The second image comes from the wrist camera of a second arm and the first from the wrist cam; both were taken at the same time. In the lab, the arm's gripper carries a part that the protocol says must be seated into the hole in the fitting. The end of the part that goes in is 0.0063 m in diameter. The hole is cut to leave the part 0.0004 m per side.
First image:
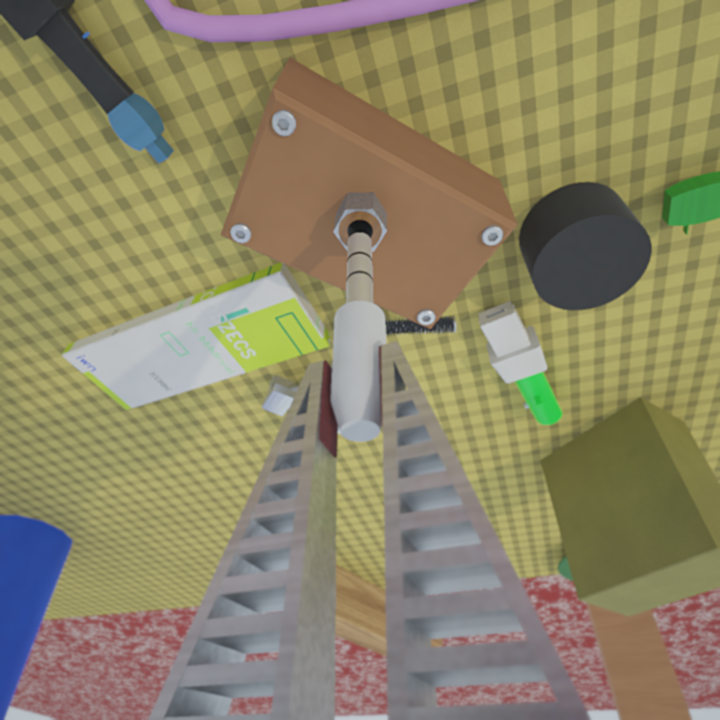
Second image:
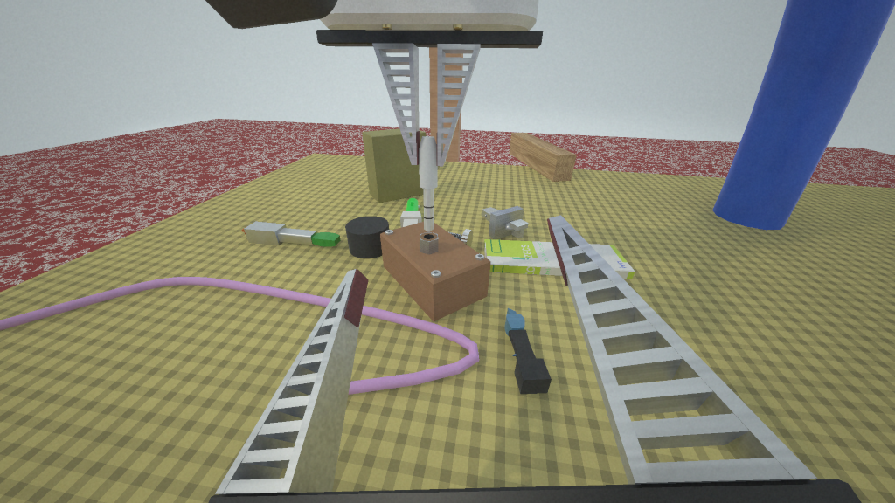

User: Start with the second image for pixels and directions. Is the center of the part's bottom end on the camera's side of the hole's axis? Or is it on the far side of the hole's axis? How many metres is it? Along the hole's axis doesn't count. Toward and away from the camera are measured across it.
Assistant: Far side, 0.0001 m

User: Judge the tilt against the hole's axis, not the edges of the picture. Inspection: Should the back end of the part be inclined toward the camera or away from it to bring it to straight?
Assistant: The back end should be inclined 5° toward the camera.

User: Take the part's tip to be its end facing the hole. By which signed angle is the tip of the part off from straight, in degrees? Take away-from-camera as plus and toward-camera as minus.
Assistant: -5°

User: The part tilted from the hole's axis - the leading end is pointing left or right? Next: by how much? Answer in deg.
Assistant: Left, 1°
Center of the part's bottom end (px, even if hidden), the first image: (359, 240)
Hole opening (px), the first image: (360, 231)
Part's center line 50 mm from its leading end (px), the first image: (360, 389)
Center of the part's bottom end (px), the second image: (428, 230)
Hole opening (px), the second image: (428, 236)
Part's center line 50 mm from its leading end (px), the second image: (428, 153)
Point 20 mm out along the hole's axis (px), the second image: (428, 209)
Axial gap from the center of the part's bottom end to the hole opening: 0.0049 m
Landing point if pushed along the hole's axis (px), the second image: (428, 236)
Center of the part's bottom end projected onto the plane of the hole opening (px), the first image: (360, 231)

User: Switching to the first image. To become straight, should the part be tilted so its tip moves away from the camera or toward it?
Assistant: It should be tilted so its tip moves away from the camera.

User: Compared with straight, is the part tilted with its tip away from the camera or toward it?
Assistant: It's tilted with its tip toward the camera.
